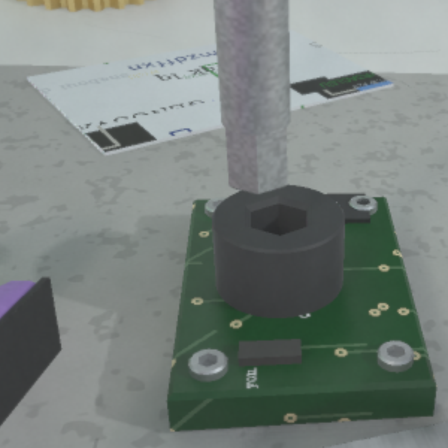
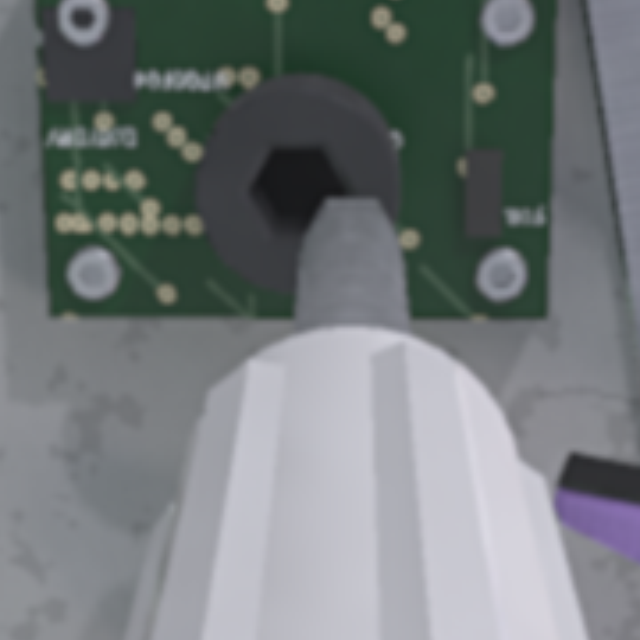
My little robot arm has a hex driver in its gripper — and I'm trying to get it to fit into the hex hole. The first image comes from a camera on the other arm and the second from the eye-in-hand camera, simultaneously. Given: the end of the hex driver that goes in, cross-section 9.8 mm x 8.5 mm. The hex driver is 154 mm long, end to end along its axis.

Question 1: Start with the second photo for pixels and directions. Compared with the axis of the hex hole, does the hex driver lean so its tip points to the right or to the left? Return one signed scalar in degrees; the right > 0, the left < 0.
-1

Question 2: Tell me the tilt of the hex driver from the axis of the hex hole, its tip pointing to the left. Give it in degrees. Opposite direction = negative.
1

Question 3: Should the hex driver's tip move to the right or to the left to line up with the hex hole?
left

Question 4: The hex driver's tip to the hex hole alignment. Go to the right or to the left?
left

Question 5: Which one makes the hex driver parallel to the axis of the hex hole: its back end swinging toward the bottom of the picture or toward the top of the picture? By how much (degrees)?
1 degree up

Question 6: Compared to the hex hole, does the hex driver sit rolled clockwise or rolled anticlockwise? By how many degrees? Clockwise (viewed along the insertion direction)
0 degrees

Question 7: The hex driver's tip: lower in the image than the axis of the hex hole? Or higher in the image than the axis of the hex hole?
lower

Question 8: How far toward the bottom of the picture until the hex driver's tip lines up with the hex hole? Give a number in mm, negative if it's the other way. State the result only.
-3.1

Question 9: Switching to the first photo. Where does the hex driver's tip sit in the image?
[258, 180]

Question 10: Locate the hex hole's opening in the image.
[279, 214]

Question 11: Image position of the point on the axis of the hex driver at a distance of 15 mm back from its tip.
[254, 87]

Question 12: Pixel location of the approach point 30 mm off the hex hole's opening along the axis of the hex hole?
[276, 35]

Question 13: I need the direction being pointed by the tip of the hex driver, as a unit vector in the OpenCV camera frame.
[-0.06, 0.84, 0.54]

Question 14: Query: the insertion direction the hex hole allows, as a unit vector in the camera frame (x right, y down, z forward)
[-0.06, 0.85, 0.53]

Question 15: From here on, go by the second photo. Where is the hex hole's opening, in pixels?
[297, 193]

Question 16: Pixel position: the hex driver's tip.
[351, 239]

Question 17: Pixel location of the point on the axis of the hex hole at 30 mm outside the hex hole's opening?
[285, 248]

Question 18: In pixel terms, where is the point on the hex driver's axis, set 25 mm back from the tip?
[351, 293]

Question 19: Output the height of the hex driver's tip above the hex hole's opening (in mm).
9.5

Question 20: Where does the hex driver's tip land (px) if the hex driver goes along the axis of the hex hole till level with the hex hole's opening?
[352, 223]

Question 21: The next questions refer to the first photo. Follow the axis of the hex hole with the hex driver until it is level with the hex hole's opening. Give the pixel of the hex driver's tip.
[260, 234]
